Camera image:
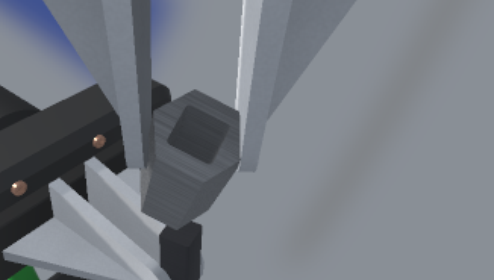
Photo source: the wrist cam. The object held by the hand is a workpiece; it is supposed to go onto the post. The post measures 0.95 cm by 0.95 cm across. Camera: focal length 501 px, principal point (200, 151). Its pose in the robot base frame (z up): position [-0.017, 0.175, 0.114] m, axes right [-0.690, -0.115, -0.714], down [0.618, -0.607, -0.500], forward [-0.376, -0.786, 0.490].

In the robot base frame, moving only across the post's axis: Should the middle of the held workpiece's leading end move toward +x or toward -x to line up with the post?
-x

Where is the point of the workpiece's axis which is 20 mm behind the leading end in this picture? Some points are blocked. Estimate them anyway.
(185, 165)

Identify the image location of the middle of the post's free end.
(181, 230)

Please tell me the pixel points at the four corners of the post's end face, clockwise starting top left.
(174, 214), (203, 225), (188, 247), (158, 235)

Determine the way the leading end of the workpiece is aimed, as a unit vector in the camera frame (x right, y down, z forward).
[-0.18, 0.39, 0.90]

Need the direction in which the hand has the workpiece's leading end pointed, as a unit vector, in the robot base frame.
[0.03, -0.93, 0.38]

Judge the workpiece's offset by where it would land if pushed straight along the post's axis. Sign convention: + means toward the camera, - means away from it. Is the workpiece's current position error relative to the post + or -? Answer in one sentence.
The error is +.

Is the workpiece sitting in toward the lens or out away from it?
in

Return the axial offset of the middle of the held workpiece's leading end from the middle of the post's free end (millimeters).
16

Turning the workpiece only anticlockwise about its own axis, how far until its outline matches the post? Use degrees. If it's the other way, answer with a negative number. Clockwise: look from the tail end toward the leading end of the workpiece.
-4

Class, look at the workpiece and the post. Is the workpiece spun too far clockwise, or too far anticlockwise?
anticlockwise

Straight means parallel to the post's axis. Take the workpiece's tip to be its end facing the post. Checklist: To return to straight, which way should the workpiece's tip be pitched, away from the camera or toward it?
The tip should be pitched 29° toward the camera.

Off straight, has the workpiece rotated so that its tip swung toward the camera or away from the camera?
Away from the camera

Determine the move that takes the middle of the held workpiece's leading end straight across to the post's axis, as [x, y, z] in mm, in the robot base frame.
[-2.8, -0.8, 0.1]

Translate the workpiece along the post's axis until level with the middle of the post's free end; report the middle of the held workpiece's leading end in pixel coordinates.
(173, 235)

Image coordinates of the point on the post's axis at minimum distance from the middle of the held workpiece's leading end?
(181, 187)

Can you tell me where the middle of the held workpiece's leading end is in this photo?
(173, 192)
